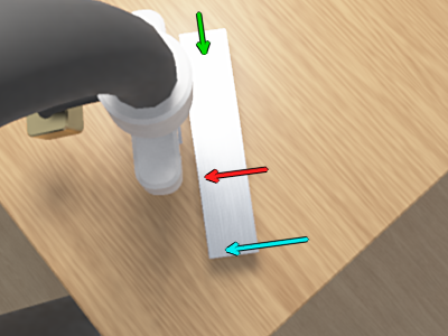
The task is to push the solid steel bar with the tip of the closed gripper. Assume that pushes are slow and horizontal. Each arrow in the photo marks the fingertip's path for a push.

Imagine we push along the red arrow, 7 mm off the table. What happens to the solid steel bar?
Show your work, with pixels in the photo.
The push goes from [265, 169] to [207, 177].
In the photo, it goes mostly left.
The center of mass is at [217, 141].
The push's line passes below the center of mass.
Pushing left, below the center of mass, turns it clockwise.
Answer: It slides, and turns clockwise by about 25° (seen from above).
